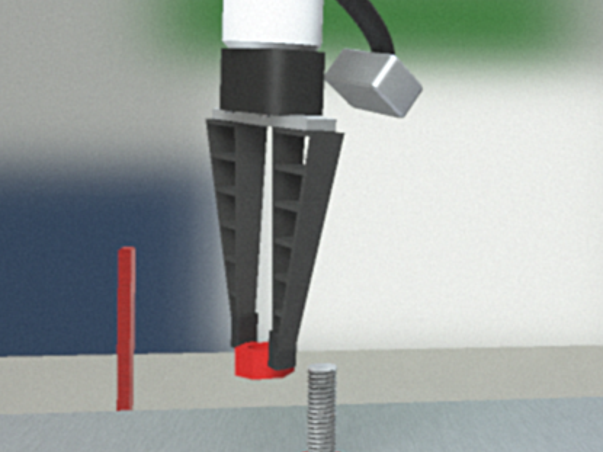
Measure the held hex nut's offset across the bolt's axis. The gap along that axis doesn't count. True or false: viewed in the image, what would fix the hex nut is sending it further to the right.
True
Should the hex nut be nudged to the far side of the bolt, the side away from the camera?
Yes
